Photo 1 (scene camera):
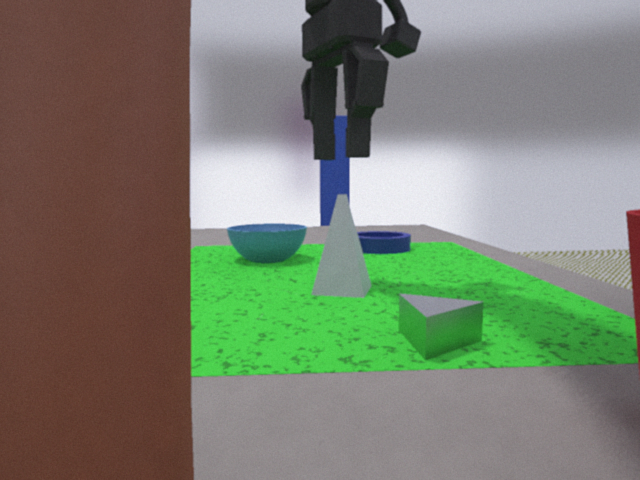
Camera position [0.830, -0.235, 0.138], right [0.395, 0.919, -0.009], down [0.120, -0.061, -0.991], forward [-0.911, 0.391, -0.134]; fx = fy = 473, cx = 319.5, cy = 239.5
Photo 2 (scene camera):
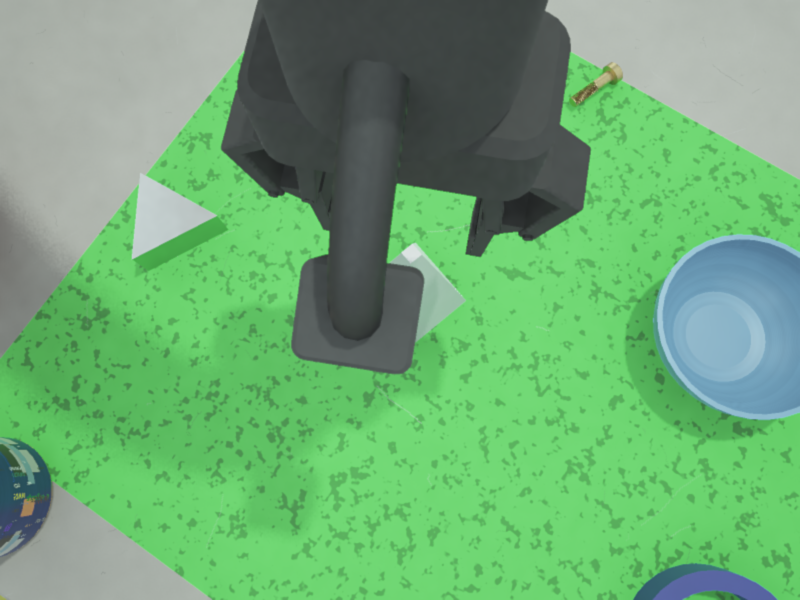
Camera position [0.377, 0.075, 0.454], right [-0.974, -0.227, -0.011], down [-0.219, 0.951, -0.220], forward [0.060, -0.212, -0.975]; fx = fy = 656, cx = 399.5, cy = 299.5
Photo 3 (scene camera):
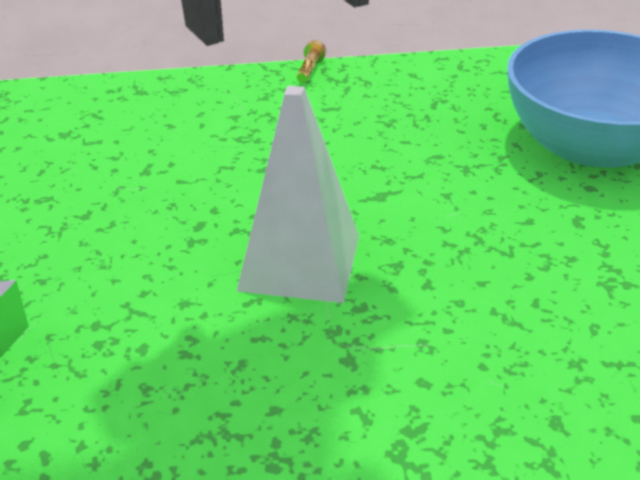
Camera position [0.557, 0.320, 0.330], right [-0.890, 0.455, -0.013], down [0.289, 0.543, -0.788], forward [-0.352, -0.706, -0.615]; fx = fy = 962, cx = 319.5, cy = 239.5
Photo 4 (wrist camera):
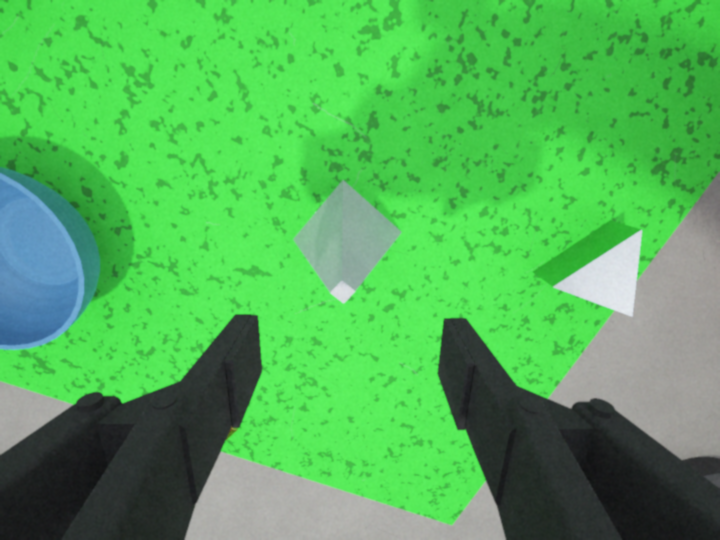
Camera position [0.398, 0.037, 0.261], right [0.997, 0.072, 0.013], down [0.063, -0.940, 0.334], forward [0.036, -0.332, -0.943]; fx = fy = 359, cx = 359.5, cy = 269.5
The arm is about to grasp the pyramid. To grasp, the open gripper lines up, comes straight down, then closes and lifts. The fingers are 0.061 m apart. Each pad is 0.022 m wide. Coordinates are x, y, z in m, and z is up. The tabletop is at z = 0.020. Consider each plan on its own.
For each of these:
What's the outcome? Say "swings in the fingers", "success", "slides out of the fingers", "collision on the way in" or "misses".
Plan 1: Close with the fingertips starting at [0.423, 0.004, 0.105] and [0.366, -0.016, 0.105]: slides out of the fingers
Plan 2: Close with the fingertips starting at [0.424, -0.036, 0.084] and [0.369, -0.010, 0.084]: success
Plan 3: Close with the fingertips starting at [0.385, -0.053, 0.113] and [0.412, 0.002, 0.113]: success
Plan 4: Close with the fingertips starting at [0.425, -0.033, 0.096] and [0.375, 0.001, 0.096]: success
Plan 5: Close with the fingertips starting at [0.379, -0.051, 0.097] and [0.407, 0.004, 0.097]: success
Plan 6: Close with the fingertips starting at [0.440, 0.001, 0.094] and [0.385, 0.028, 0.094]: misses
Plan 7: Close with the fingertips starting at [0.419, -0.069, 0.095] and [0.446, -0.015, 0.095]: misses
